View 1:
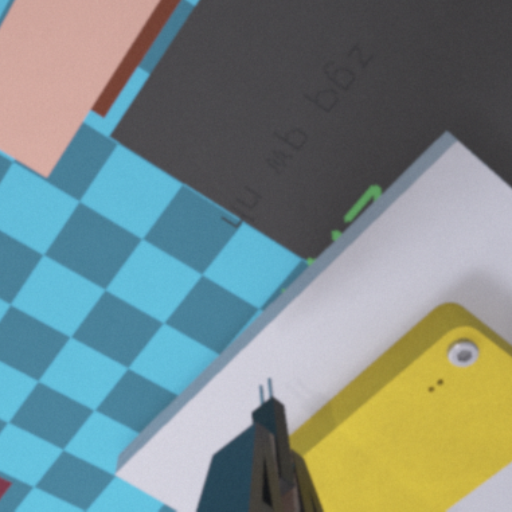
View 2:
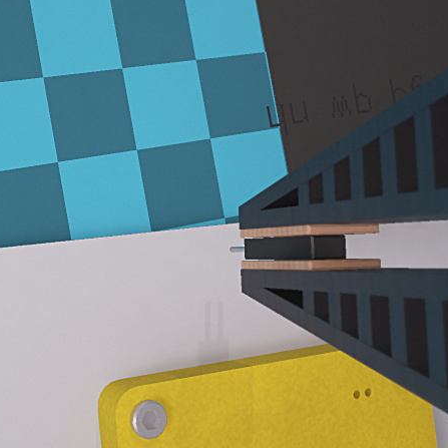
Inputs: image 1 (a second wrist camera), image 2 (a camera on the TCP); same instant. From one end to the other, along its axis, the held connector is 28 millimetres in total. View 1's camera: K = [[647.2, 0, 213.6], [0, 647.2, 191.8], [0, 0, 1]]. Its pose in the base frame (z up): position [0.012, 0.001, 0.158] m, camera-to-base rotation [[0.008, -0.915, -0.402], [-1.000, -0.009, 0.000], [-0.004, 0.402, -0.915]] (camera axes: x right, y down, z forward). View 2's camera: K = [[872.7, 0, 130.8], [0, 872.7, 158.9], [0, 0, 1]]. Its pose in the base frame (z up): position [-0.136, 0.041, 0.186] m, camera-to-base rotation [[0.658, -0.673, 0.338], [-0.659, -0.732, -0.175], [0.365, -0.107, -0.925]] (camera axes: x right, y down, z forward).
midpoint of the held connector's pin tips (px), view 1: (265, 383)
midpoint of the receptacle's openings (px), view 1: (436, 386)
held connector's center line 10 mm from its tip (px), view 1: (268, 416)
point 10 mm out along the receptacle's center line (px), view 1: (451, 419)
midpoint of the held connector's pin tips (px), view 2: (238, 249)
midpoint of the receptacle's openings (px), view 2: (363, 393)
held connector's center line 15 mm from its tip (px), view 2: (282, 248)
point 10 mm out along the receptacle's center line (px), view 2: (398, 401)
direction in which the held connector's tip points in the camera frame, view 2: [-0.37, 0.11, 0.92]
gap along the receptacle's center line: 0.1 mm
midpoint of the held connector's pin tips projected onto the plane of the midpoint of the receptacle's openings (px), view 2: (237, 249)
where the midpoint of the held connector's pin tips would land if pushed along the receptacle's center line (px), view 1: (265, 382)
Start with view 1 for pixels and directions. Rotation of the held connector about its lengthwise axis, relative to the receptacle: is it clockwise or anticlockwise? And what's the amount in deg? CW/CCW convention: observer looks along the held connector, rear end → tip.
5 degrees clockwise
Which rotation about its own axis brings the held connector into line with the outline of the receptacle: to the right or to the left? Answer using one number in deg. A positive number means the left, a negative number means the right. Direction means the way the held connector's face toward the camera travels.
5
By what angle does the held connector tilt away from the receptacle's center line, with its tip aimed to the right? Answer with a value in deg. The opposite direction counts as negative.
0
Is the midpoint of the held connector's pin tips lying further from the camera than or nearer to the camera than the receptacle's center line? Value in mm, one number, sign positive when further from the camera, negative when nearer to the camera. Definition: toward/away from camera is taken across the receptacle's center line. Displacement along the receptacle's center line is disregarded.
-11.7
